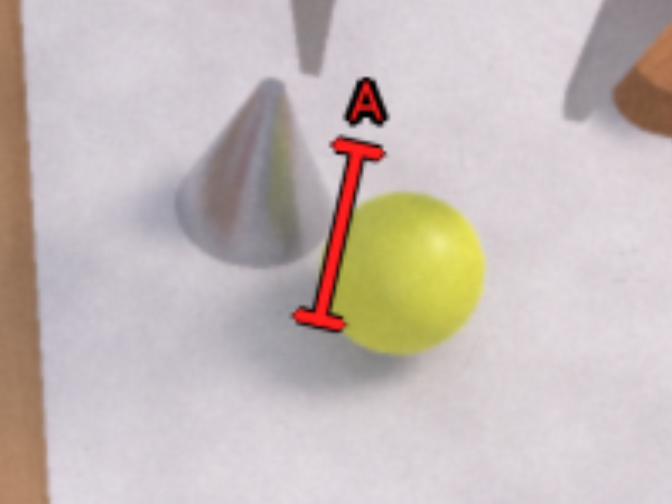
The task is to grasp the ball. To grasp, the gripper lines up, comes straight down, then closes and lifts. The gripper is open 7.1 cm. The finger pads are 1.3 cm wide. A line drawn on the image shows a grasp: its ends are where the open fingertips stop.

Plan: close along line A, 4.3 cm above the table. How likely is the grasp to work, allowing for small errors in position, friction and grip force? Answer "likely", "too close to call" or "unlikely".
unlikely
